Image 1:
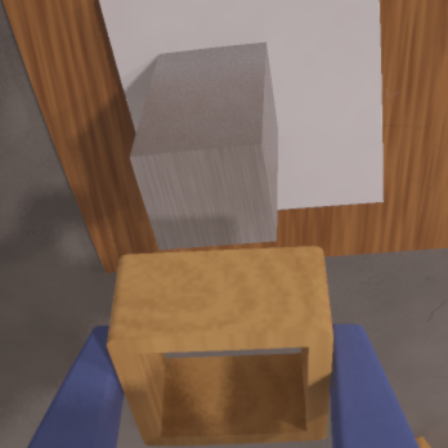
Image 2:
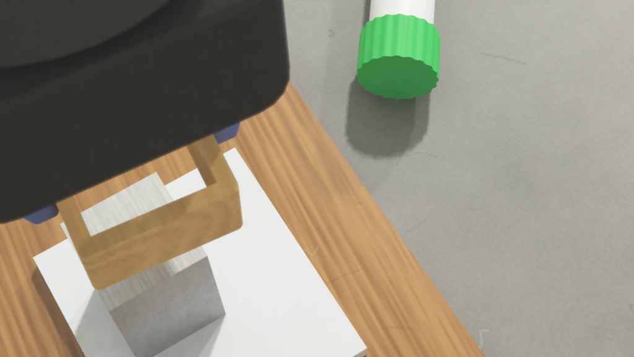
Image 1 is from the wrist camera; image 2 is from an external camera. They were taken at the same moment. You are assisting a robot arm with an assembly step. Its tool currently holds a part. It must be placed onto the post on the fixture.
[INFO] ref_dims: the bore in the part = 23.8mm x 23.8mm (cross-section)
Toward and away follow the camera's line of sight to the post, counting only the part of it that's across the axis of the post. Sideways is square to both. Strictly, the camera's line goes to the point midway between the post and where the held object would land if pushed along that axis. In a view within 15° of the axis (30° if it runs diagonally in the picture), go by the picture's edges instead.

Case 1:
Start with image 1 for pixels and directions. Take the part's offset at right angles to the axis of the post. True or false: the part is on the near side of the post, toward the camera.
False
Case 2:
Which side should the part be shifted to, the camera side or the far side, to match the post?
The camera side, 3 mm.
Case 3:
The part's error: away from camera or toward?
Away from the camera.
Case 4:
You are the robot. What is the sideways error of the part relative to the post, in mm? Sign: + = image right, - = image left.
+5 mm
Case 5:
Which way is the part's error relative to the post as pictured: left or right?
Right
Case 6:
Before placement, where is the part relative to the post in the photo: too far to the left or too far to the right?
It's too far to the right.
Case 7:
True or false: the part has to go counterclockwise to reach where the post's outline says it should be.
True.
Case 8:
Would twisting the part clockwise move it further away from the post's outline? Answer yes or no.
Yes
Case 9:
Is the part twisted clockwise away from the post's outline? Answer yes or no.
Yes
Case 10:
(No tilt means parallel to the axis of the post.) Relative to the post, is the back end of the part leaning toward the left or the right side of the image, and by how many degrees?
Toward the right side, 3 degrees
